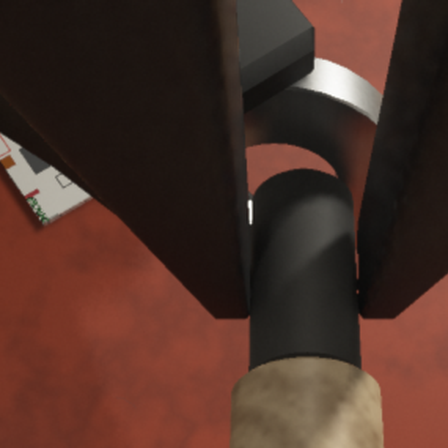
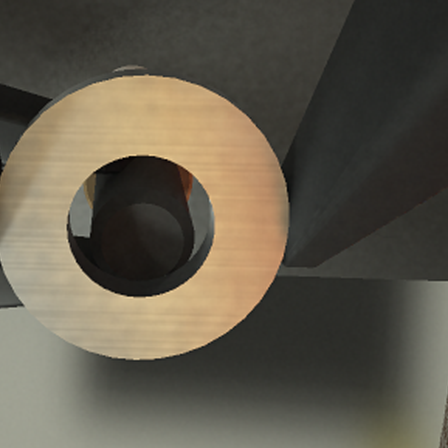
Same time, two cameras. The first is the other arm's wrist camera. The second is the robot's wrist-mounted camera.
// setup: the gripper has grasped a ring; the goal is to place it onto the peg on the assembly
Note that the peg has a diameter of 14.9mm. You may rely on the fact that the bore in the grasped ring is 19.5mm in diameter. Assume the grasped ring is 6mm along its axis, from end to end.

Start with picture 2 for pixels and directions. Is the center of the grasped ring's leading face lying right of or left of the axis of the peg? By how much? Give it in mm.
0.1 mm left
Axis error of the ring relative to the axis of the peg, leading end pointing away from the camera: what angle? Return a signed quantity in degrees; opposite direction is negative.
0.0
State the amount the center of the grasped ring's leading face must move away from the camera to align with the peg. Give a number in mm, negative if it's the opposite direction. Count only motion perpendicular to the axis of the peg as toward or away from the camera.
4.2
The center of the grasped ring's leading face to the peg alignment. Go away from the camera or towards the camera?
away
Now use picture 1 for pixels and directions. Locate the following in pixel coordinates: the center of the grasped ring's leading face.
(274, 192)
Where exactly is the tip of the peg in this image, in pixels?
(302, 196)
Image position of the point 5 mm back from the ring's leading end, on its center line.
(274, 166)
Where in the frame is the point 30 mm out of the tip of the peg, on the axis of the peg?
(299, 51)
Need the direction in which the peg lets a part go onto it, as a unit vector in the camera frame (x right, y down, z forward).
[0.00, 0.90, -0.43]
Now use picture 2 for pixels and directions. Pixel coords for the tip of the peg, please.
(142, 243)
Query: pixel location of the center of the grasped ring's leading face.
(139, 215)
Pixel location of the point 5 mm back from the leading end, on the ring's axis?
(140, 226)
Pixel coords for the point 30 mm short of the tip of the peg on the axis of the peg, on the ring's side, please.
(149, 335)
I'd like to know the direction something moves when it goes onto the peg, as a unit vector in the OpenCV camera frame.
[0.02, -0.46, 0.89]
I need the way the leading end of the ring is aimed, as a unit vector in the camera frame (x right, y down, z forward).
[0.02, -0.46, 0.89]
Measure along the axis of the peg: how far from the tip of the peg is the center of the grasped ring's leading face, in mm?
0.2 mm
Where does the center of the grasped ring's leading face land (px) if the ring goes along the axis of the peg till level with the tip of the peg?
(139, 214)
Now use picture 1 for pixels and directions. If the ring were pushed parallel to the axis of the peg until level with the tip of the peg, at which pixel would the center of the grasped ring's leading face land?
(274, 193)
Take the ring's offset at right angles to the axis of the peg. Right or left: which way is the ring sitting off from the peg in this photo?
left
